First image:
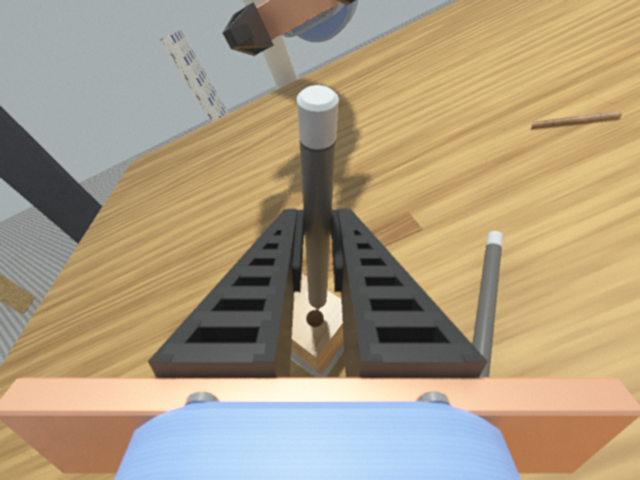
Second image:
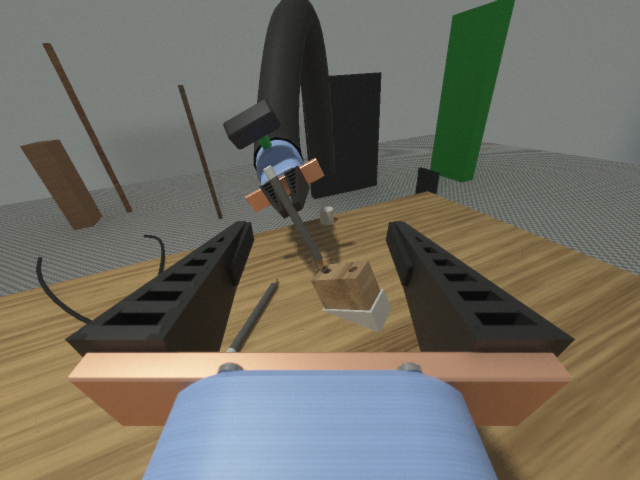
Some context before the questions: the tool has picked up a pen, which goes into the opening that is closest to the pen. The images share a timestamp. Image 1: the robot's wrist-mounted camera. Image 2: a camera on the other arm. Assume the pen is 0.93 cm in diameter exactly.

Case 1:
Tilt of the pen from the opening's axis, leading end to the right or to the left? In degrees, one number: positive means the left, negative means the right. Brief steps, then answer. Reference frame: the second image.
Leading end at (324, 269)
50 mm back along its center line: (302, 230)
If it were straight, that would be at (305, 229)
The difference has a component of 3.4 px to the left
At about 0.95 px/mm, that's 3.4 / 0.95 = 3.6 mm
Its rear end leans asin(3.6 / 50) = 4° that way, so its leading end points to the right
=> -4

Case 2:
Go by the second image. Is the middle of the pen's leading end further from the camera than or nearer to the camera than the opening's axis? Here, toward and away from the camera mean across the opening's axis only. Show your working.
The second image: leading end at (324, 269), opening at (327, 271)
The first image: leading end at (317, 309), opening at (314, 318)
Let g be the gap along the axis, d the offset away from the second image's camera, and s the offset to the right in the second image
s ≈ -2.0 mm
In the second image it looks 3.8 mm out along the axis: 0.91 g + 0.4 d = 3.8
In the first image it looks 3.9 mm out along the axis: 0.36 g - 0.93 d + 0.1 s = 3.9
Solving: g = 5.2 mm, d = -2.4 mm
=> Nearer
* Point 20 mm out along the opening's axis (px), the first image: (311, 303)
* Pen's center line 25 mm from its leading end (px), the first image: (317, 288)
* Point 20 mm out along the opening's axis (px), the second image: (320, 256)
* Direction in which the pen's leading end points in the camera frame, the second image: [0.46, 0.84, 0.29]
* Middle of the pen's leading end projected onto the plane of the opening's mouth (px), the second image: (326, 272)
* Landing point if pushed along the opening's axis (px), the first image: (318, 313)
